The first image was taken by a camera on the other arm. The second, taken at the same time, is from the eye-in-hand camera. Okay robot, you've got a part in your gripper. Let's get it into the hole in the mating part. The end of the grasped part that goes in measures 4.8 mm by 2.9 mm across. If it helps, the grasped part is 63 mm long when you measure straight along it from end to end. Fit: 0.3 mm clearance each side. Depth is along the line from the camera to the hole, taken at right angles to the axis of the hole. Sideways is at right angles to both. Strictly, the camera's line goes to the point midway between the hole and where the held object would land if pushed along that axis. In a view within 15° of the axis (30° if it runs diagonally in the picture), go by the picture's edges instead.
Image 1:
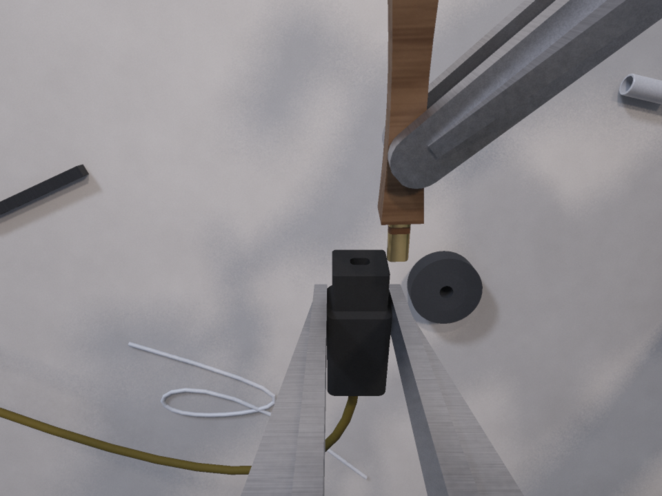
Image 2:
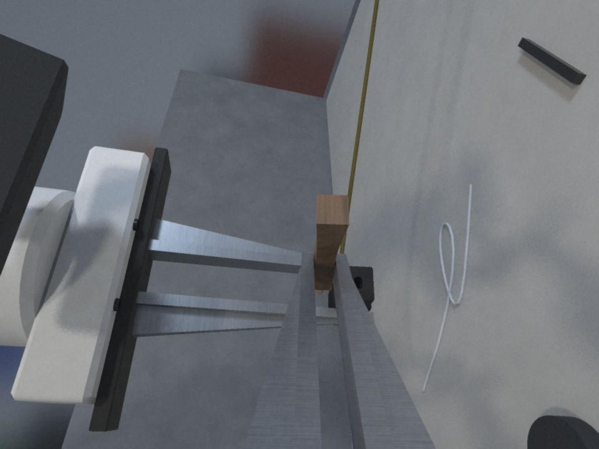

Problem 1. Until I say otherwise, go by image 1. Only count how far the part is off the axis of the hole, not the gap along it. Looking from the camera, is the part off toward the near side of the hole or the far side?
Near side
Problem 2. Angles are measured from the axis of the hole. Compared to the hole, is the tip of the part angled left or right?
Right.
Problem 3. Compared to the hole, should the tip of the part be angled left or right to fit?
Left.
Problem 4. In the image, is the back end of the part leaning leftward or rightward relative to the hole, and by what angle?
Leftward, 1.6°
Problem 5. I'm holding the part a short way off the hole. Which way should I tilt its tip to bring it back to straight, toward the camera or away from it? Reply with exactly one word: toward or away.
toward
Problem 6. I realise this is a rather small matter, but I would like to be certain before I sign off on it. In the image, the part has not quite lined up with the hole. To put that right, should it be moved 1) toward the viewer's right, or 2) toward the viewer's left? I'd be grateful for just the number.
2
